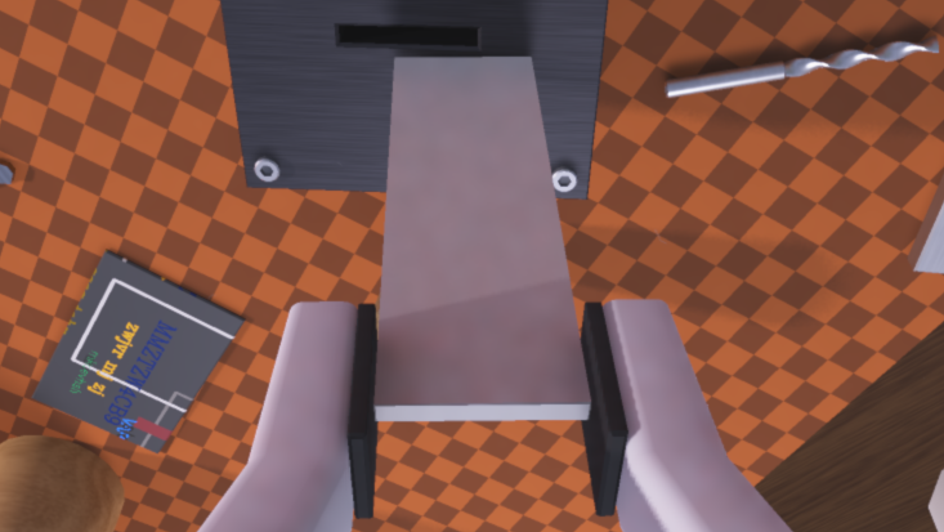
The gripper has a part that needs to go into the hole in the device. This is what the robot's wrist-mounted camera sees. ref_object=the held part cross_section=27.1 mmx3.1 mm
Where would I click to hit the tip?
(462, 63)

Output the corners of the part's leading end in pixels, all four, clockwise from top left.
(394, 56), (531, 56), (530, 70), (395, 71)

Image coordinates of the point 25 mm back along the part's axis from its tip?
(466, 126)

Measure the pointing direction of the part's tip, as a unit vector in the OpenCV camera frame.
[-0.02, -0.65, 0.76]

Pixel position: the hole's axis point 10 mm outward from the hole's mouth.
(402, 58)

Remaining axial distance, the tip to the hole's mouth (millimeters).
1.2 mm

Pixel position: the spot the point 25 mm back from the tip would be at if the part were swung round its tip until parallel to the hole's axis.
(455, 122)

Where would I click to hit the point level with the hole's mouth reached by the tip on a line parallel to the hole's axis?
(463, 61)

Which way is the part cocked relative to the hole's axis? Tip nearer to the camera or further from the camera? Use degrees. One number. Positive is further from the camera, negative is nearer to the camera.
-0.9

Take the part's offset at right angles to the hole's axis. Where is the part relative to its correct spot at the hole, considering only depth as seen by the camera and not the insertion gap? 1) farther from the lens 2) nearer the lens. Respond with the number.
1

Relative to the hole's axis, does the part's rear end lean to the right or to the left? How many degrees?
4.6 deg right
